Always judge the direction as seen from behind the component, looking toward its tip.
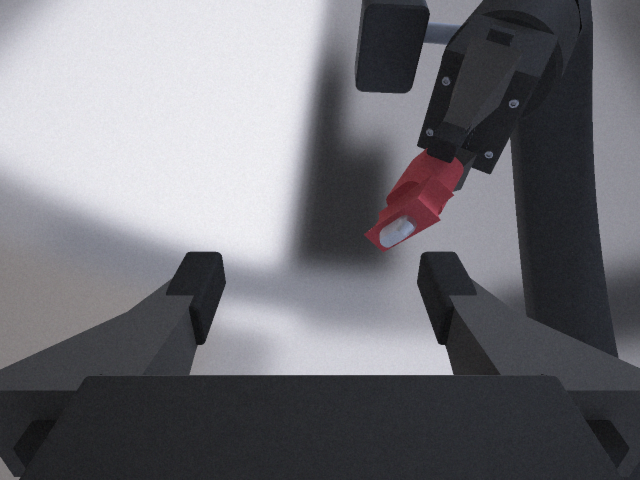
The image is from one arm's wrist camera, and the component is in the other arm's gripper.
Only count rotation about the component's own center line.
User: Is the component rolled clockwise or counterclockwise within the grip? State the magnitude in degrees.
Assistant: Counterclockwise, 28°
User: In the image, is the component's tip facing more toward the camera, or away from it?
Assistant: Toward
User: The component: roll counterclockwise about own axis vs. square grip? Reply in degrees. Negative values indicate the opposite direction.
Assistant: 28
